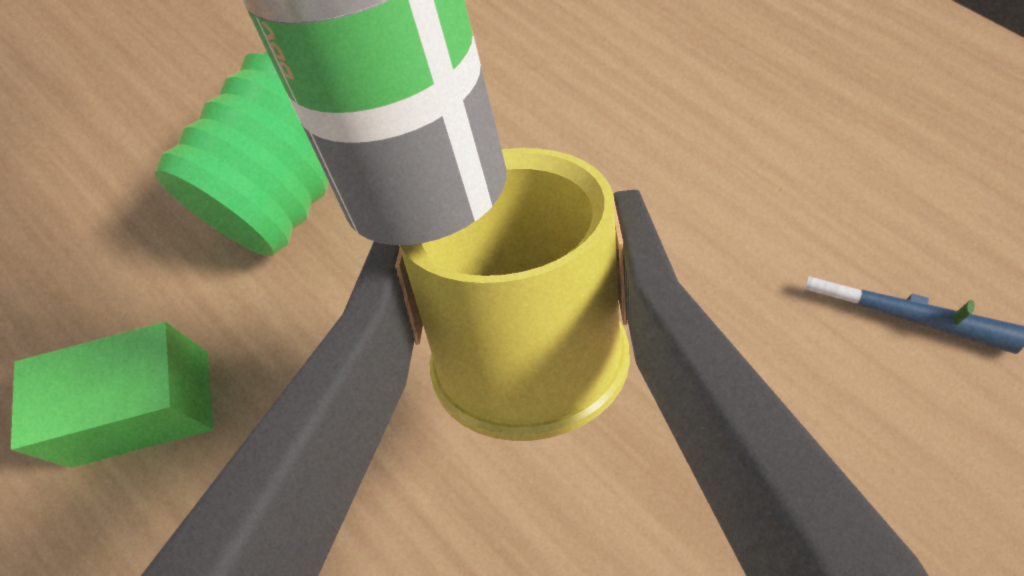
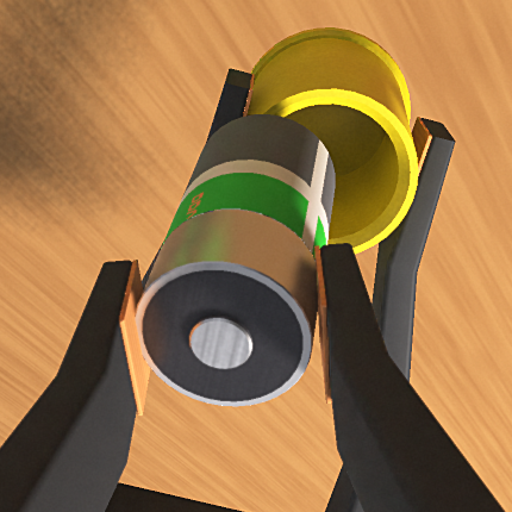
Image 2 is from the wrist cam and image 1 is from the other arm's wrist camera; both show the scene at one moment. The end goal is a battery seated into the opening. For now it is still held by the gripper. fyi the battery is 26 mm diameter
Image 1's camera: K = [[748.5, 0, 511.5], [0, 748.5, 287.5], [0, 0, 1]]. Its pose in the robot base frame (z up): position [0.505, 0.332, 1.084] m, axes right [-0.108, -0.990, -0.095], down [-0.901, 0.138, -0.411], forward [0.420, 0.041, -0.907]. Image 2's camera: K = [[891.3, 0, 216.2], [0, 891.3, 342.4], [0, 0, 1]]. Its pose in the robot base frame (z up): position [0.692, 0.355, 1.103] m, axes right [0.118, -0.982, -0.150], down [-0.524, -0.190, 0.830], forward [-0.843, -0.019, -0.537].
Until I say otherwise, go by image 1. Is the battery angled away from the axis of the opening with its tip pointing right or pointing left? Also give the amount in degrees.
4° right
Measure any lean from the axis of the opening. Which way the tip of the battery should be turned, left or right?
It should be turned to the left.
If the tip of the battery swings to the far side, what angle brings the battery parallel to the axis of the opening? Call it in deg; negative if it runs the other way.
-4
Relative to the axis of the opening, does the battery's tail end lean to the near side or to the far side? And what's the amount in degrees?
4° to the near side
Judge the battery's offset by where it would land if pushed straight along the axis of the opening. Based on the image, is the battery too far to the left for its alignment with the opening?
Yes
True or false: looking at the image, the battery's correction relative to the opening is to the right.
True
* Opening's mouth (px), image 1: (503, 208)
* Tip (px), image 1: (425, 188)
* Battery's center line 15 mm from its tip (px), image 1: (396, 106)
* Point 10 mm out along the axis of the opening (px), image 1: (494, 155)
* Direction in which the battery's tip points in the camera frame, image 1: [0.19, 0.67, 0.72]
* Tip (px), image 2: (265, 179)
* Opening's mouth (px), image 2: (325, 178)
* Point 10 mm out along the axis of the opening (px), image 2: (325, 200)
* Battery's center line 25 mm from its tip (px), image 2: (246, 248)
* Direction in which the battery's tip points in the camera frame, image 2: [0.17, -0.60, 0.78]
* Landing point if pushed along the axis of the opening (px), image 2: (267, 166)
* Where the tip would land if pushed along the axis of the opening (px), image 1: (432, 218)
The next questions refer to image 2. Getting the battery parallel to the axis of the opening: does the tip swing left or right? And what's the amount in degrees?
5° left
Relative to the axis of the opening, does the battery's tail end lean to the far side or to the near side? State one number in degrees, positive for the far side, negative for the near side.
4
